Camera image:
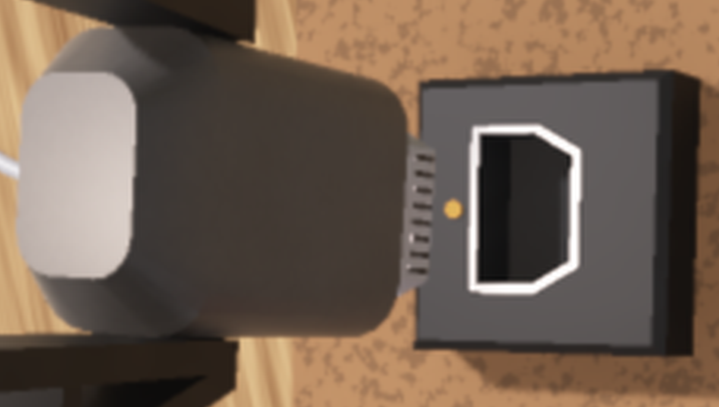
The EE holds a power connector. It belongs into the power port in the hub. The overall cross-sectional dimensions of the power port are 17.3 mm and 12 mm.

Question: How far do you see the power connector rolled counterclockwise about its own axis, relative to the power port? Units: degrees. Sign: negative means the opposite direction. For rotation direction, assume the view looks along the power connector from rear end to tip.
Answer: -2.7
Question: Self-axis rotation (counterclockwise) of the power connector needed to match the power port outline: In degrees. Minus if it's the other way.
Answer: +2.7
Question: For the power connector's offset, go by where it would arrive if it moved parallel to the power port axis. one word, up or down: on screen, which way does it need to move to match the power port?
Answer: up
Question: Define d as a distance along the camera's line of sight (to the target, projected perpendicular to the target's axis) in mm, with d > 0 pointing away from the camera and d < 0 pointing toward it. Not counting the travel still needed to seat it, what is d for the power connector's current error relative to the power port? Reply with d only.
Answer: -5.7
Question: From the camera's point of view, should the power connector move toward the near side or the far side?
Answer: Toward the far side.
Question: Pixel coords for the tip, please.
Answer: (378, 213)
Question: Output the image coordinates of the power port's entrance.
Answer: (523, 209)
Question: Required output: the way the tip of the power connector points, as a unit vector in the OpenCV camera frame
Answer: [0.45, -0.05, 0.89]
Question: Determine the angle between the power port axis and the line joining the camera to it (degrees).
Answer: 24.9
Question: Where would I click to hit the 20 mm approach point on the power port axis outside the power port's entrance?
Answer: (443, 198)
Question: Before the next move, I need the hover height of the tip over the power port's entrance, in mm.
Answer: 43.4
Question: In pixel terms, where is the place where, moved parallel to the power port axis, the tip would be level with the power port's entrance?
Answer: (567, 233)
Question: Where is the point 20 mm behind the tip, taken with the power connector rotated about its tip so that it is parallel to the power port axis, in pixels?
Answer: (258, 200)
